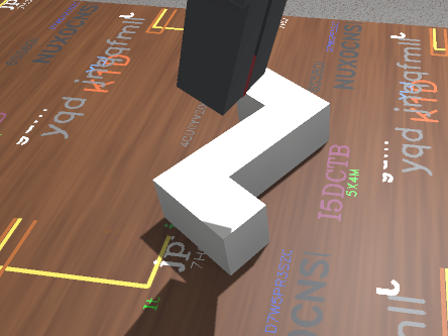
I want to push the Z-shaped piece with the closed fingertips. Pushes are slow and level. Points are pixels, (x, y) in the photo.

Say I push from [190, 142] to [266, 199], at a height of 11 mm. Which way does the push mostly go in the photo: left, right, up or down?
right

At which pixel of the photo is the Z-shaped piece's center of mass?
[250, 157]

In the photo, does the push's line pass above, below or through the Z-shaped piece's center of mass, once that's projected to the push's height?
Below it

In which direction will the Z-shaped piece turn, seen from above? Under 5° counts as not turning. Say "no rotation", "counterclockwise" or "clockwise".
counterclockwise
